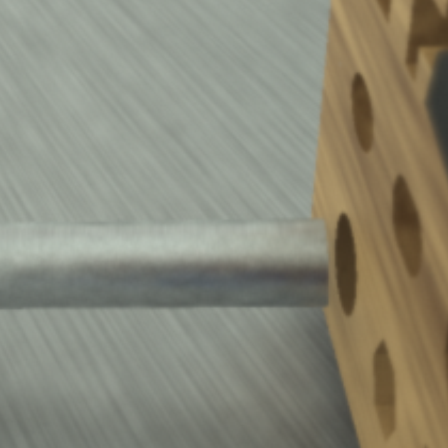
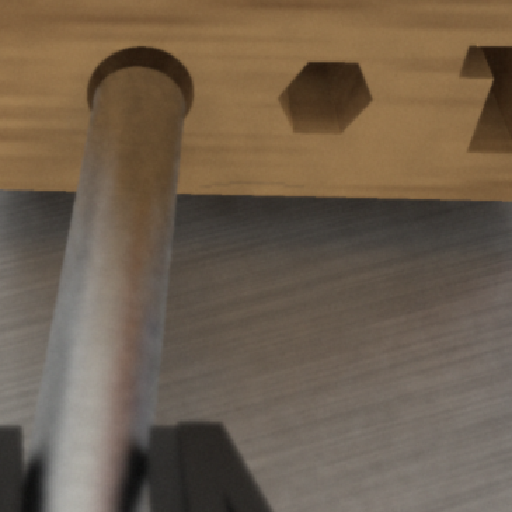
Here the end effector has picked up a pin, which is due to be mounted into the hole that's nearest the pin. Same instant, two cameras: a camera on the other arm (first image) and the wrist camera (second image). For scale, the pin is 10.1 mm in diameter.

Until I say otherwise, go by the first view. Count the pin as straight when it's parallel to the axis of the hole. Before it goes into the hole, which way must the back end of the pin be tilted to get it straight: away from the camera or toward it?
The back end must be tilted 6° toward the camera.
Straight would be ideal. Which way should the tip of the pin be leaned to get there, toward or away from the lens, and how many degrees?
Away from the lens, 6°
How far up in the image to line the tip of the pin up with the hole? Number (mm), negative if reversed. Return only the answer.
-0.2
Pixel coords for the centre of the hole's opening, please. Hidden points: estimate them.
(345, 264)
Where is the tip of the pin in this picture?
(324, 262)
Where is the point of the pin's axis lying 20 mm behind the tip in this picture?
(151, 264)
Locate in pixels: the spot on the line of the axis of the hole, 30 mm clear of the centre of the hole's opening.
(85, 266)
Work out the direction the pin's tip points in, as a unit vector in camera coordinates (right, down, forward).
[0.99, -0.03, -0.11]
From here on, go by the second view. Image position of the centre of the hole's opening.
(140, 95)
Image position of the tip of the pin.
(139, 106)
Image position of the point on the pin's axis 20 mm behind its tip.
(120, 237)
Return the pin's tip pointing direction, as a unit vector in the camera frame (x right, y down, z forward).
[0.12, -0.81, 0.57]
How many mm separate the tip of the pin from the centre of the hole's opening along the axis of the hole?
2.4 mm
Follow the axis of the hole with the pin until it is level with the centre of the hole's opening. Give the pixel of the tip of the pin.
(139, 93)
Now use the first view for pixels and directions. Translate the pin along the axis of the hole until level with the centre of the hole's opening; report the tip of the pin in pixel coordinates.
(345, 262)
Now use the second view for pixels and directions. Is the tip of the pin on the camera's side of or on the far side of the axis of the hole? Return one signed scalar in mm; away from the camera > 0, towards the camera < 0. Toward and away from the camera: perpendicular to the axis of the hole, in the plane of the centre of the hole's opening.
-0.2
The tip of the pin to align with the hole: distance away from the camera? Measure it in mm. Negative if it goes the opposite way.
+0.2
